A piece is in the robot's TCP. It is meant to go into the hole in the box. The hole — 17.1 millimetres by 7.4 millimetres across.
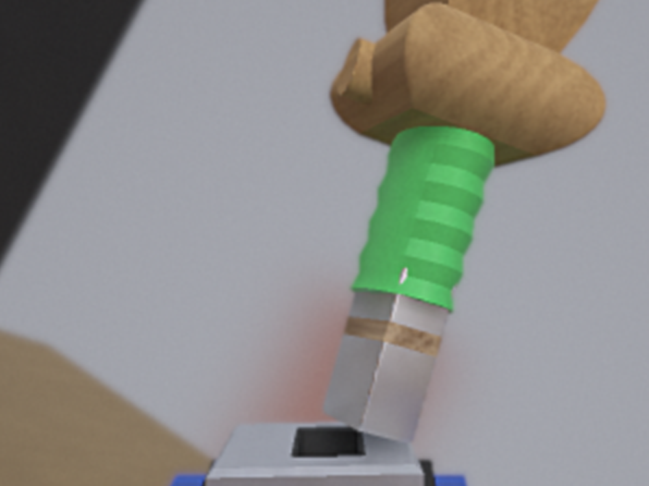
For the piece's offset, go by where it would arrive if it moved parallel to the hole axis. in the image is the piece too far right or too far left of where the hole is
too far right
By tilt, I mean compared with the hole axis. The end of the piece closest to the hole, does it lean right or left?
It leans left.
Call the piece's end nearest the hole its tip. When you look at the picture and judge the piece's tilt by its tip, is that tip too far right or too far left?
The tip is too far left.
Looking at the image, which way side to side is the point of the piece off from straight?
Left
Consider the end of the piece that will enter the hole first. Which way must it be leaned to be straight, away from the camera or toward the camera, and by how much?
Away from the camera, 7.1°
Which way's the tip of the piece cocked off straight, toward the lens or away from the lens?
Toward
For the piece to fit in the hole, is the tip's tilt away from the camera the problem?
No
